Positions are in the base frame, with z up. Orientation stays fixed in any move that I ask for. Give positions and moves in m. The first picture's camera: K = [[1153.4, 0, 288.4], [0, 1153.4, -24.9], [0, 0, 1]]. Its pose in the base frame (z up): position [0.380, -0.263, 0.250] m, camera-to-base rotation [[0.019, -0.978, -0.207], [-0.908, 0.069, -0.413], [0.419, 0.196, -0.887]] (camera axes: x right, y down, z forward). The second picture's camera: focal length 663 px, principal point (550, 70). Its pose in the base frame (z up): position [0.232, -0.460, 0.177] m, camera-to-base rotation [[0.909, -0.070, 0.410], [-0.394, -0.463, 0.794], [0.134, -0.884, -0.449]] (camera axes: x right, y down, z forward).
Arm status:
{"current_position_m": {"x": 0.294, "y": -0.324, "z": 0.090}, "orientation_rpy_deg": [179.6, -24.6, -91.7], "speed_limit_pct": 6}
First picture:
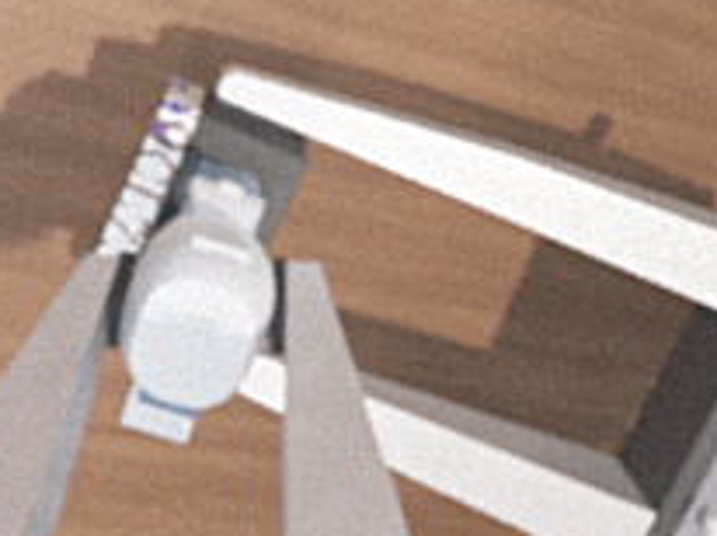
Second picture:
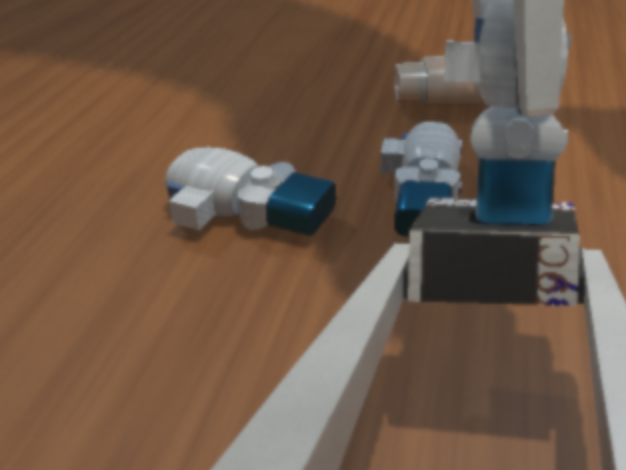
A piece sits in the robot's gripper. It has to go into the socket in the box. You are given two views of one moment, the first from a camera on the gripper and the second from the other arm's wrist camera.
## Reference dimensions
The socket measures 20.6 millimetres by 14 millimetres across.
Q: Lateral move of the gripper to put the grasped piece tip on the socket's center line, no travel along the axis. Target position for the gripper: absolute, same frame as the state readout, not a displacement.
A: {"x": 0.293, "y": -0.322, "z": 0.089}

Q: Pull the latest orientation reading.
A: [179.6, -24.6, -91.7]
